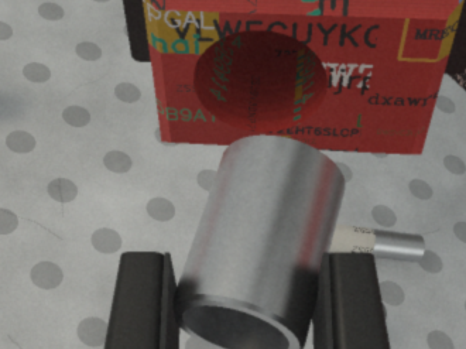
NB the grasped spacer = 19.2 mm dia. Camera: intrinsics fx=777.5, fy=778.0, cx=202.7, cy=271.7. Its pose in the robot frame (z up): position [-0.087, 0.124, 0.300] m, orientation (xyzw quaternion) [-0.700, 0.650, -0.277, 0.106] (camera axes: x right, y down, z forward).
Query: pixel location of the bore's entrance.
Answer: (259, 84)
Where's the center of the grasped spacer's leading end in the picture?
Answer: (282, 175)
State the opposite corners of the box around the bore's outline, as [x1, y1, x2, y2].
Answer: [193, 30, 327, 131]
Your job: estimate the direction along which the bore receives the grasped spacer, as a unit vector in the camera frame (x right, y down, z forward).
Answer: [0.11, -0.83, 0.55]
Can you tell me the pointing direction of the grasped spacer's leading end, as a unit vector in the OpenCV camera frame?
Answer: [0.29, -0.86, 0.42]
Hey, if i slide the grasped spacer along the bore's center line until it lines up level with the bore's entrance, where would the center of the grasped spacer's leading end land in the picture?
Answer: (288, 98)
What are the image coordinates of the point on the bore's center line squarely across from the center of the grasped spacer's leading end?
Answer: (251, 162)
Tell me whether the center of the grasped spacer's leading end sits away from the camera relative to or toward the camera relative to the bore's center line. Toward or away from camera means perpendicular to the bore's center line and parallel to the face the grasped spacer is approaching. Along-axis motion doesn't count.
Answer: away
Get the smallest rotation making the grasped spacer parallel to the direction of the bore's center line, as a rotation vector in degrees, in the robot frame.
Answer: [1, 9, 8]
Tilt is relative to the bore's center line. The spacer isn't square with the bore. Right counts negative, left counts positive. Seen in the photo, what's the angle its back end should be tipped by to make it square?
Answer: -11°
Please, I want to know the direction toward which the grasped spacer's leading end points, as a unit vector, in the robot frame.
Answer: [0.95, -0.25, 0.16]
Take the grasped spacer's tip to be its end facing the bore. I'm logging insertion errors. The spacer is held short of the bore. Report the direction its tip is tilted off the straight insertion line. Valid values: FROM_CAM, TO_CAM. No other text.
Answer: TO_CAM
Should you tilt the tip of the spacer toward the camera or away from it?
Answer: away
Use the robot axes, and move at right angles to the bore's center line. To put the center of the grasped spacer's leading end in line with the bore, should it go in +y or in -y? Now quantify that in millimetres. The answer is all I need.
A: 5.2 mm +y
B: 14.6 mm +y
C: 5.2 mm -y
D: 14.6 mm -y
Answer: A
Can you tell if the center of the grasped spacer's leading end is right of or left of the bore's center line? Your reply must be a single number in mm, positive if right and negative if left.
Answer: 4.7
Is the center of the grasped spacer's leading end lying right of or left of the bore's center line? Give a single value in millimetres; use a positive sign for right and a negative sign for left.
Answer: 4.7
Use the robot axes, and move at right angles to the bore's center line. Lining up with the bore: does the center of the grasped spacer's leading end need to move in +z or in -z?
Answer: +z
